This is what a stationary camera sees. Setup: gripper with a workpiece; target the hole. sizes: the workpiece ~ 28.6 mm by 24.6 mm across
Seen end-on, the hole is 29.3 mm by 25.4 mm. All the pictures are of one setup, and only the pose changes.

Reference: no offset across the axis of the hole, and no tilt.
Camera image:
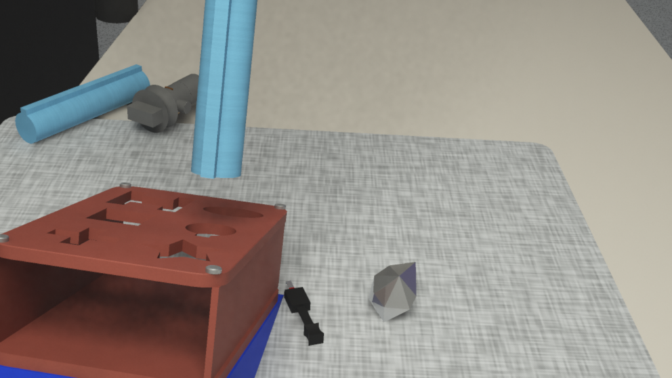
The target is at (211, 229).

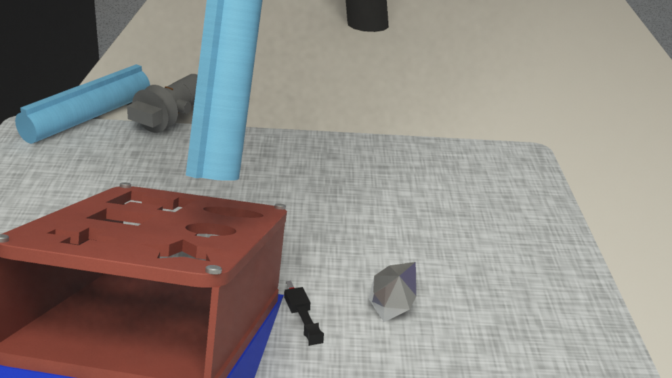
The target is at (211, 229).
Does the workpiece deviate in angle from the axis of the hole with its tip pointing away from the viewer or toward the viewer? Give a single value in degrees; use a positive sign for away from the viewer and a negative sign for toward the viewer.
-1
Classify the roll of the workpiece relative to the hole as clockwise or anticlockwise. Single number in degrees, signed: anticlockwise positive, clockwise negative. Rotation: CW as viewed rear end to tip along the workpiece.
-25
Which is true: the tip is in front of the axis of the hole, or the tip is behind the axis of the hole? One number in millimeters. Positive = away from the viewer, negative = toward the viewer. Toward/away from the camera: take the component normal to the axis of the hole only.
-11
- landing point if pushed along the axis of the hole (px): (208, 234)
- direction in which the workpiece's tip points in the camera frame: [-0.15, 0.98, 0.16]

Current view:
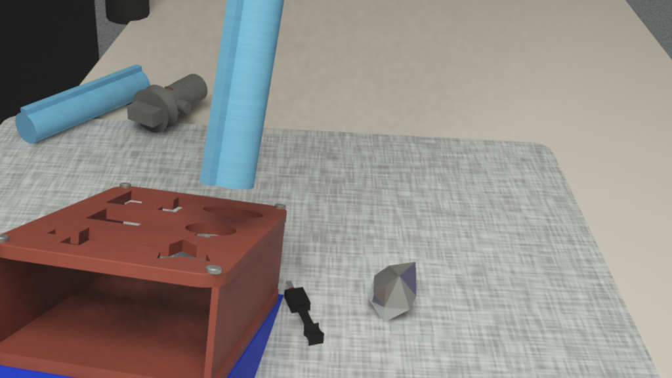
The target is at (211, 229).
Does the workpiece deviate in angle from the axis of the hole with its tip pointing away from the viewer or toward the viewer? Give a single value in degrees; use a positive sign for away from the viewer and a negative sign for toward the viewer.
+1
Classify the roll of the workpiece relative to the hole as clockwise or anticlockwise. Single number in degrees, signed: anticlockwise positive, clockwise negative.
-31
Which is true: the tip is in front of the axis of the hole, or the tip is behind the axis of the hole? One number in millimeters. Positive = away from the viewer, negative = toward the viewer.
-8
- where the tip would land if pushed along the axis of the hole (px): (223, 233)
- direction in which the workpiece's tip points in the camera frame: [-0.18, 0.97, 0.18]

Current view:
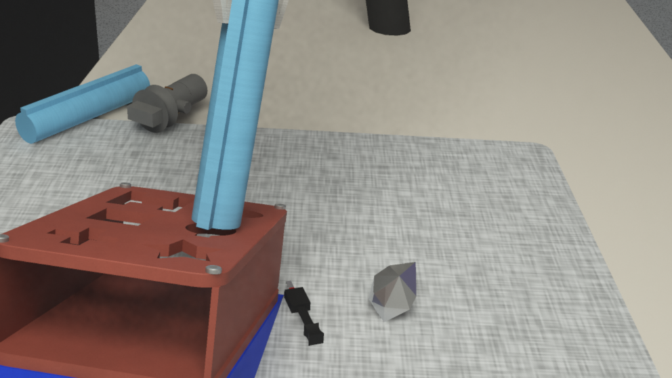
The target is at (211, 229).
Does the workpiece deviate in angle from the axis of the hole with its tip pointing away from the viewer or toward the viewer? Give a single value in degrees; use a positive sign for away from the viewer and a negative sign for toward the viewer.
+3
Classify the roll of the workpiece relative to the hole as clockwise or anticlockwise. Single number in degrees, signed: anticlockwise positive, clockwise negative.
-9
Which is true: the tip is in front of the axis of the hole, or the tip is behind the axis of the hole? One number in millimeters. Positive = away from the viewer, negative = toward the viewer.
+2
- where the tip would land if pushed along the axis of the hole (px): (215, 228)
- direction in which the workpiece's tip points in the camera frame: [-0.19, 0.96, 0.22]

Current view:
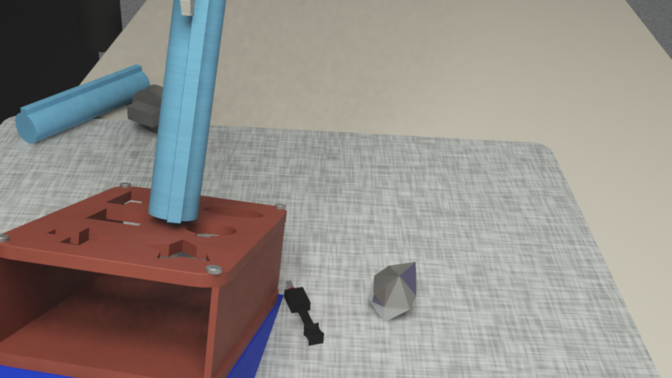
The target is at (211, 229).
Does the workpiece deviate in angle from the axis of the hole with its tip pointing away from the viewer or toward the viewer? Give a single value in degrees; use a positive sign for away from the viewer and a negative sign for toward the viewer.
+1
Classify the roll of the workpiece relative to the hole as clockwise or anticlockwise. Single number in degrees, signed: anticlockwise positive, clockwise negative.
+19
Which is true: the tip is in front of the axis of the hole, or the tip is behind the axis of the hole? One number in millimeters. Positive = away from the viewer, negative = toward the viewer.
+5
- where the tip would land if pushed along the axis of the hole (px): (172, 223)
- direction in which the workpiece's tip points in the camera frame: [-0.16, 0.97, 0.18]
